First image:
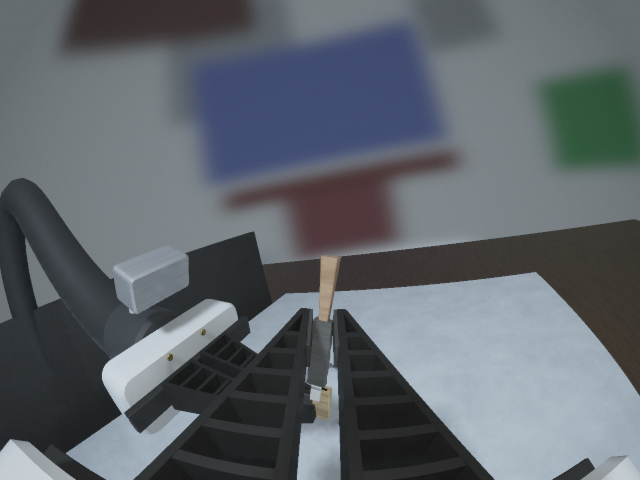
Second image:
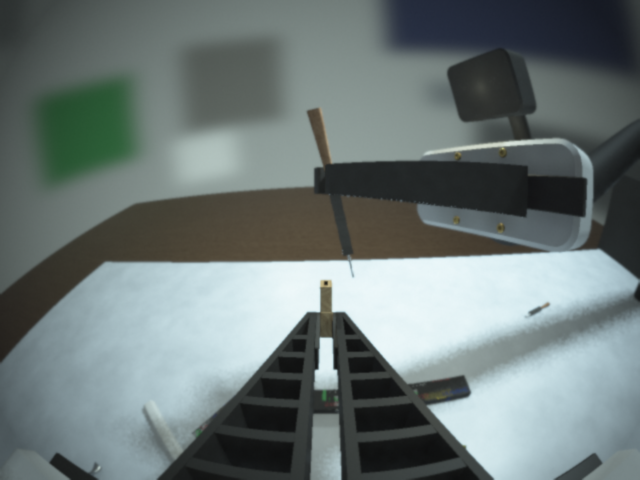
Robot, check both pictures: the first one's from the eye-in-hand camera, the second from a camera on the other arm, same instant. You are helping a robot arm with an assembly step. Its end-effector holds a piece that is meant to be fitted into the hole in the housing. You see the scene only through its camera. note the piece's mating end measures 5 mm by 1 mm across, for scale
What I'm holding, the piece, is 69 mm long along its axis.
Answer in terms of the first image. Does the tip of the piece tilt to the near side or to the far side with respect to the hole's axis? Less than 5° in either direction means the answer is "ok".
near side
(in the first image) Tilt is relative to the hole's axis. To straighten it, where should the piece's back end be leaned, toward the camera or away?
It should be leaned toward the camera.
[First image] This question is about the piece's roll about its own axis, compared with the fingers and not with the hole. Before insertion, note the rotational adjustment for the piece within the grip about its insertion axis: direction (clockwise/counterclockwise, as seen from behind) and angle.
Counterclockwise, 19°
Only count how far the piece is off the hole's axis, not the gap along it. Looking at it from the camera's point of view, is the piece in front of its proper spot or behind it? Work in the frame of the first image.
front
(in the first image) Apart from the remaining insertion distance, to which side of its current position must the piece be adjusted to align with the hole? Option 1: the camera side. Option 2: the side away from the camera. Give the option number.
2
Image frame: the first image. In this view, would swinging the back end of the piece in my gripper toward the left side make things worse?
No
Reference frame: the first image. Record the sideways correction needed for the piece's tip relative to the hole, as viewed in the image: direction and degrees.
Right, 5°
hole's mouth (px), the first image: (322, 388)
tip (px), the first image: (314, 400)
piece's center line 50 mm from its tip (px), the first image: (326, 302)
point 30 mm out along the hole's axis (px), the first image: (323, 344)
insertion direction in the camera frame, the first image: [-0.02, 0.96, 0.29]
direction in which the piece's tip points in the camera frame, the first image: [-0.10, 0.99, 0.08]
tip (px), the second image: (353, 275)
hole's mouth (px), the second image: (326, 283)
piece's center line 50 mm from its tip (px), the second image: (325, 155)
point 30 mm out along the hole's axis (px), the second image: (325, 210)
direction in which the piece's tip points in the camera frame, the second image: [0.23, 0.95, 0.19]
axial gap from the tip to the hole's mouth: 3.1 mm
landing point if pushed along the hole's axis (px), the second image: (352, 282)
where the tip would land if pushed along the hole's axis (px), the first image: (314, 403)
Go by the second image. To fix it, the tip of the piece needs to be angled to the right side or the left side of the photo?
It needs to be angled to the left side.
